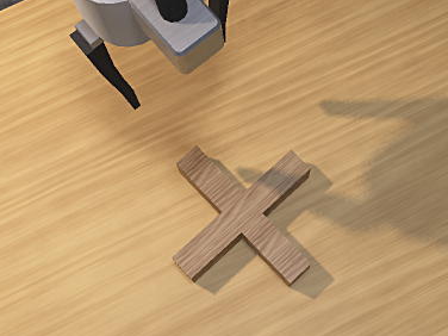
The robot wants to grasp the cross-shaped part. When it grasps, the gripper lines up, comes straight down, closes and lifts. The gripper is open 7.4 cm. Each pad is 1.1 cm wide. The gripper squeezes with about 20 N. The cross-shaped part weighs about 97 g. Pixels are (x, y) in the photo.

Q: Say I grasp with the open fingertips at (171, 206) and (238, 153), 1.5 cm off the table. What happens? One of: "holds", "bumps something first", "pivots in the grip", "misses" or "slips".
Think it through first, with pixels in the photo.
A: Way in: clear.
The fingers overlap it by 1.2 cm from their tips.
Width at the pads: 2.4 cm
Once gripped, the pads press on it head-on.
Weight: about 97 g
Center of mass: (242, 216), 4.6 cm horizontally from the middle of where it's gripped
The pads can hold that.
Answer: holds
